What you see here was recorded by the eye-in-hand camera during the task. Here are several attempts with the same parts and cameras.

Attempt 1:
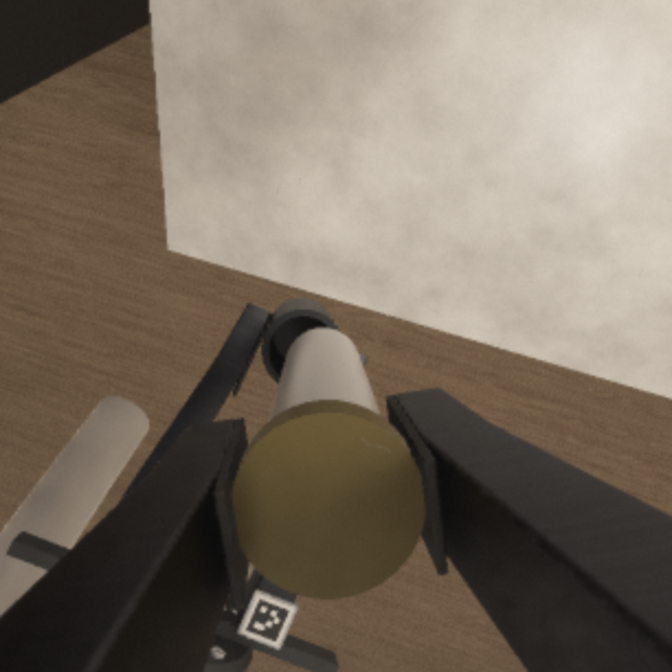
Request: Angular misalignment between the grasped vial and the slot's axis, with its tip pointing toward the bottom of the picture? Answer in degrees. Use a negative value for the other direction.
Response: -1
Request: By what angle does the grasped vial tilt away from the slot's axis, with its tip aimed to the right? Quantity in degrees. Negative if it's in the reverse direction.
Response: 2
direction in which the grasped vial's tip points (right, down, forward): [-0.03, -0.12, 0.99]
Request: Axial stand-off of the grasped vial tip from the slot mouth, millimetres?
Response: Unclear when looking along the axis: about 8 to 30 mm. A side view would help.

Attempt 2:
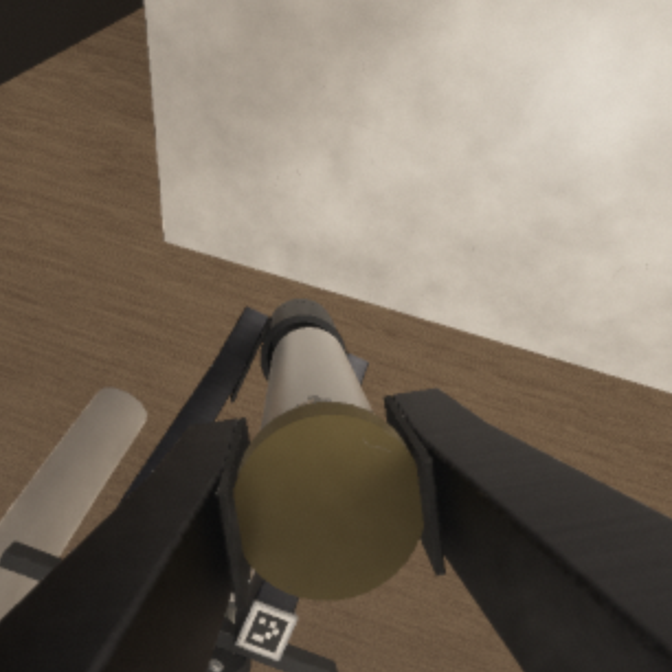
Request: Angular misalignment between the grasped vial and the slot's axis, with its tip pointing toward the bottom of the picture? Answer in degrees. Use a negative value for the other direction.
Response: 0
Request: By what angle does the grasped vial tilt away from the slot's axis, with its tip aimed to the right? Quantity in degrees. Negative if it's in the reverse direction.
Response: 0
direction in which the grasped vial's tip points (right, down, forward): [-0.07, -0.12, 0.99]
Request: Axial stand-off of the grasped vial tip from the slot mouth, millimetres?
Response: Unclear when looking along the axis: about 1 to 23 mm. A side view would help.

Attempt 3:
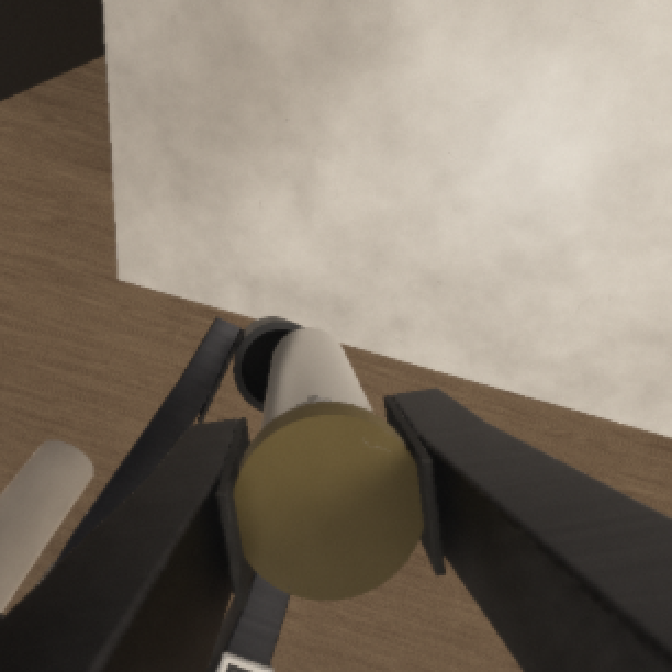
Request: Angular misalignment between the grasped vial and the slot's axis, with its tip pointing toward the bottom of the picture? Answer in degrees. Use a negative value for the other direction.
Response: -6
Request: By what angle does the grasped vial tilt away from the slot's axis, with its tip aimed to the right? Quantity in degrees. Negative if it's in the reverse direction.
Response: 4
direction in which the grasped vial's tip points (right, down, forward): [-0.07, -0.12, 0.99]
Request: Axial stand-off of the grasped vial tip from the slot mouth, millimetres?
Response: Unclear when looking along the axis: about 0 to 6 mm. A side view would help.

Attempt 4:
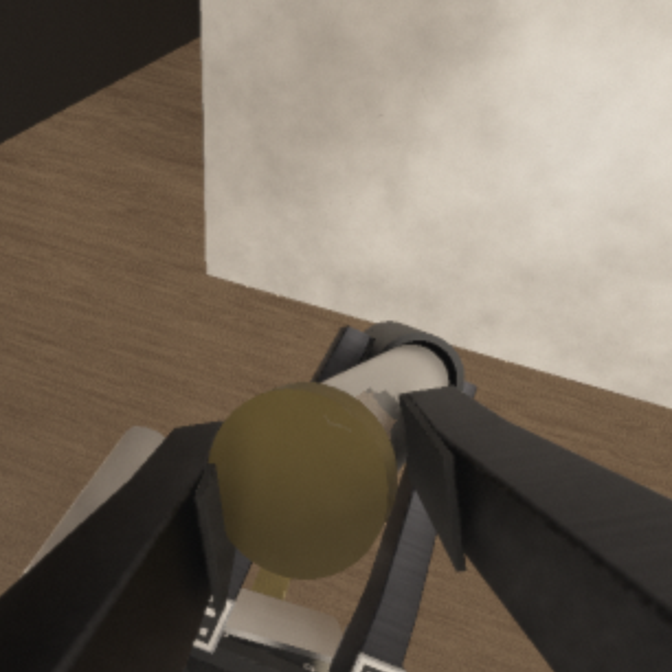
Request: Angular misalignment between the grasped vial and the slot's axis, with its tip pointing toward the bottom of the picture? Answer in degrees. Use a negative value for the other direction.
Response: 1
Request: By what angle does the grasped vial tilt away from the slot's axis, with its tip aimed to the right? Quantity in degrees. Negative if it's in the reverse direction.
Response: 20
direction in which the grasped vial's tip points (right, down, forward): [0.28, -0.04, 0.96]
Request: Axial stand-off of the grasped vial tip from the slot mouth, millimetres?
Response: Unclear when looking along the axis: about 0 to 8 mm. A side view would help.

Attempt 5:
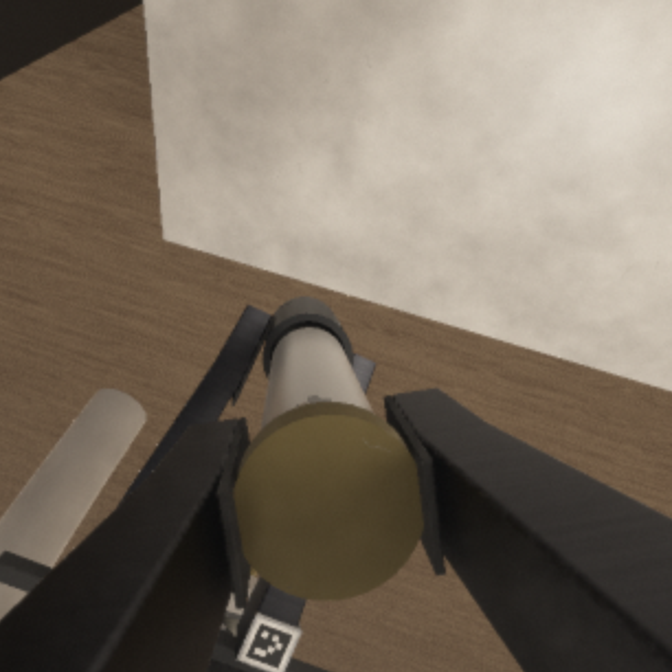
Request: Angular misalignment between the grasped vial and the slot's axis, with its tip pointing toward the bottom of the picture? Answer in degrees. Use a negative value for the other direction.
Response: 0
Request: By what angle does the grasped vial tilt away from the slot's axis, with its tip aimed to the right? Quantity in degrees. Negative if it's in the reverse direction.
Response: 0
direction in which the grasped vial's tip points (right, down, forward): [-0.07, -0.12, 0.99]
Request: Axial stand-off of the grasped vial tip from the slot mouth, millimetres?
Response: Unclear when looking along the axis: about 0 to 12 mm. A side view would help.

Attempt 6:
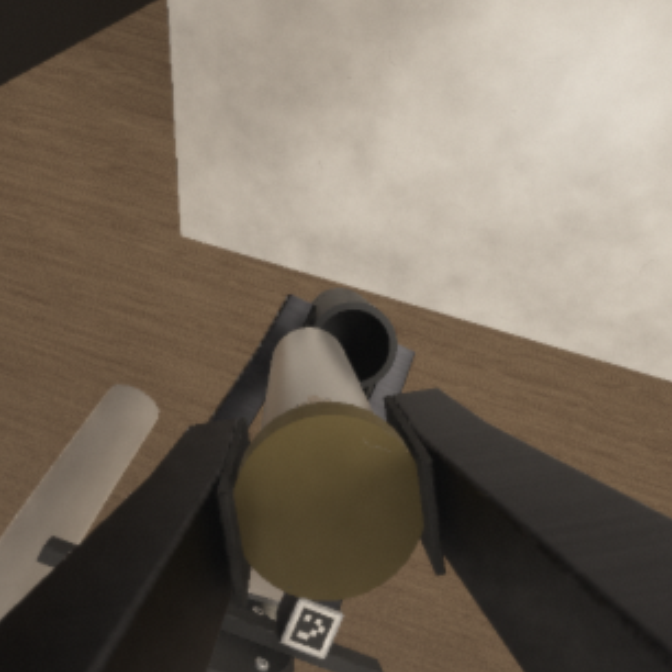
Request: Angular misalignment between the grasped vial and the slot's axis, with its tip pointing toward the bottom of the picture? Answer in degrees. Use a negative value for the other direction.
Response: 0
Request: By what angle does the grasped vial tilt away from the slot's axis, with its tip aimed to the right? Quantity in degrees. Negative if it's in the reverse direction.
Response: 0
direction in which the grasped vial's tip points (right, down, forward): [-0.07, -0.12, 0.99]
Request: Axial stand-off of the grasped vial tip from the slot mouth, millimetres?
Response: Unclear when looking along the axis: about 0 to 16 mm. A side view would help.
